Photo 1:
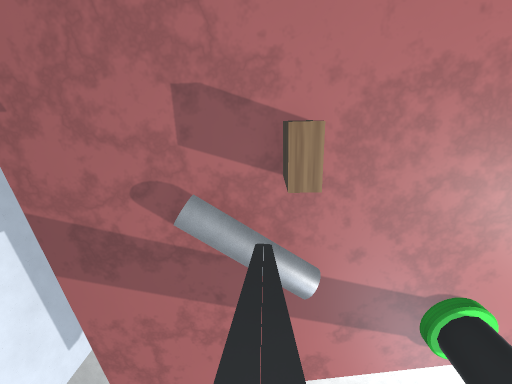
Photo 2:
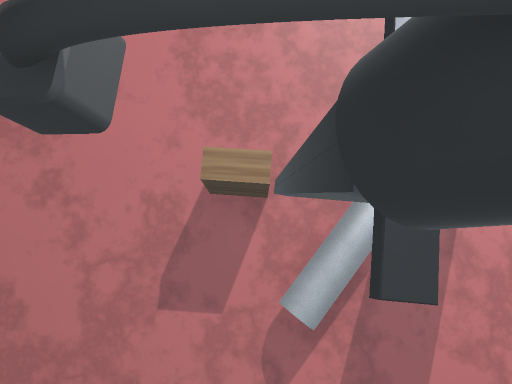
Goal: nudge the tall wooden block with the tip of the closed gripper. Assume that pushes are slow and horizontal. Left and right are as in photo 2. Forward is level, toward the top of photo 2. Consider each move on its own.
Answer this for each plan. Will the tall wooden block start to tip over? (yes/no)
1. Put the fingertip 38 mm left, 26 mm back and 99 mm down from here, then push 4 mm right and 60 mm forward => yes
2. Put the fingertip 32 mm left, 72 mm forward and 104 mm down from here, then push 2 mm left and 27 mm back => yes
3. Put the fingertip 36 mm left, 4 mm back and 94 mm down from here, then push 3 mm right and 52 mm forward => yes
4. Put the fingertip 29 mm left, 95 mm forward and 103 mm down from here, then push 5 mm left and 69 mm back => yes
